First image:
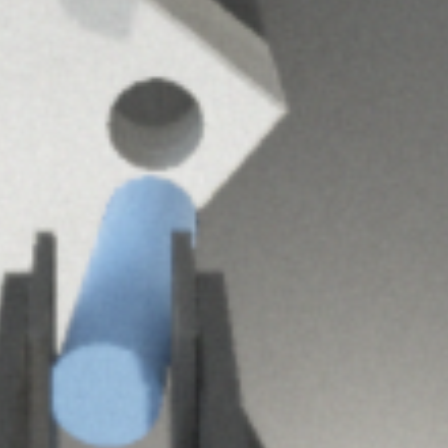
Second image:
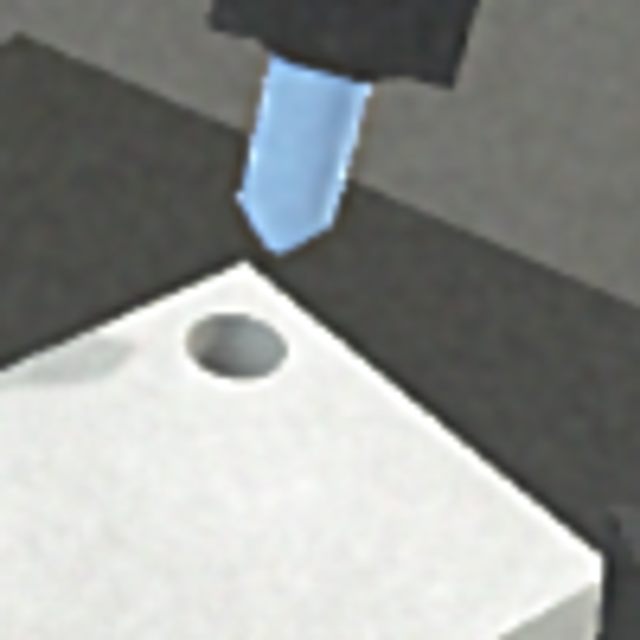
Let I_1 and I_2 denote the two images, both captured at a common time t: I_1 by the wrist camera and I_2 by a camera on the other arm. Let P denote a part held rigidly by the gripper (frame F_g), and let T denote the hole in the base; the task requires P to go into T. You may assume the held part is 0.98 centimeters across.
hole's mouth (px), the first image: (155, 124)
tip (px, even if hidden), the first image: (157, 195)
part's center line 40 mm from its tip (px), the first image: (106, 390)
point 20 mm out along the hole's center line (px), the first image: (159, 184)
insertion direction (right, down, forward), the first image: [0.00, -0.22, 0.98]
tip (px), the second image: (278, 241)
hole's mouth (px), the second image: (235, 346)
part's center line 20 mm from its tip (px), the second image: (312, 103)
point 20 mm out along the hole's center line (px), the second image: (255, 199)
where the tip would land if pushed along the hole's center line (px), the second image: (262, 352)
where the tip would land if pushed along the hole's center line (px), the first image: (155, 149)
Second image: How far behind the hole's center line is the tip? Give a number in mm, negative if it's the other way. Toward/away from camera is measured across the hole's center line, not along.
-0.3
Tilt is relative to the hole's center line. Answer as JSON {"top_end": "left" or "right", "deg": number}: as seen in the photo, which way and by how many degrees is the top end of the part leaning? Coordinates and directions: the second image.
{"top_end": "right", "deg": 4}
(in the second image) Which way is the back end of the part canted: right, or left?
It's canted right.
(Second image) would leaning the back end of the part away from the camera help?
yes
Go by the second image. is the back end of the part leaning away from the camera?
no
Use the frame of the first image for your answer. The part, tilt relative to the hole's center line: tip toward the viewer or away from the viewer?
toward
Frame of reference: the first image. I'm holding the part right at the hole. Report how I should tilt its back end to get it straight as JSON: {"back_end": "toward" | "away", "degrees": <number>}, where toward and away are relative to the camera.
{"back_end": "toward", "degrees": 4}
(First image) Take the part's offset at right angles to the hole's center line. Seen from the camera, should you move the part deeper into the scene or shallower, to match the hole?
Shallower
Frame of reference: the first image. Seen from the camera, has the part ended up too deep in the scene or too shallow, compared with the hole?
Too deep
